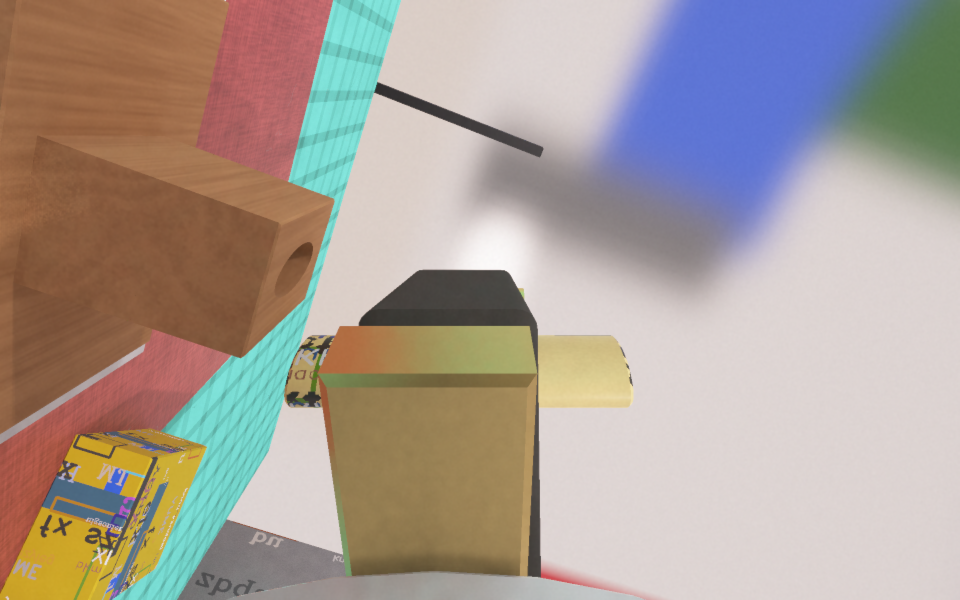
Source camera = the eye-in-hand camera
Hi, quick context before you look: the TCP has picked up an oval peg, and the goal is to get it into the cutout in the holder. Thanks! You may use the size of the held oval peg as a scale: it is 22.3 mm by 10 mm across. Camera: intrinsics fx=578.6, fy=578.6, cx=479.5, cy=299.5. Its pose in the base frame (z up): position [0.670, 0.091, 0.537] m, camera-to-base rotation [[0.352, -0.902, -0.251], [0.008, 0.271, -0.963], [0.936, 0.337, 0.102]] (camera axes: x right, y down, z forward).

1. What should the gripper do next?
Tilt the oval peg's tail end 19° toward the bottom of the picture and 9° away from the viewer, pivoting on its tip. Roll it 10° clockwise, as seen from its tail end. Shift the oval peg 18 mm toward the top of the picture and 9 mm toward the viewer. Then guide it straight in.
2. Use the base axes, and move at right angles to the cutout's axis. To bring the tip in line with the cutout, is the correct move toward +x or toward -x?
+x
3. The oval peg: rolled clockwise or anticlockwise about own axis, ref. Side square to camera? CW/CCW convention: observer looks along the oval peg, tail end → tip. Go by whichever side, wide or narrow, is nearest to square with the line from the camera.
Anticlockwise
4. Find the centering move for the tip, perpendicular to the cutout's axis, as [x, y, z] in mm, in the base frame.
[20.1, 0.9, 0.0]
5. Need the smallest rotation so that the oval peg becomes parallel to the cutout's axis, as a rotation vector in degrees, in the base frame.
[0, -21, 0]
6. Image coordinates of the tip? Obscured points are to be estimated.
(300, 369)
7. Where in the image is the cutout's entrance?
(295, 268)
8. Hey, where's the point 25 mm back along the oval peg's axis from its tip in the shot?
(423, 369)
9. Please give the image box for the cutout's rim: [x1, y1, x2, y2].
[274, 242, 312, 297]
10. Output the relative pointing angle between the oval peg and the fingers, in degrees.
90°
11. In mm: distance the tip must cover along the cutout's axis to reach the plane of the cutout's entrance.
6 mm
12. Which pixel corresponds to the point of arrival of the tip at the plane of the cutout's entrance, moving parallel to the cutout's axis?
(269, 359)
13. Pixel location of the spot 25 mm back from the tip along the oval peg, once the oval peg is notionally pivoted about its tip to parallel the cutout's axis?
(416, 408)
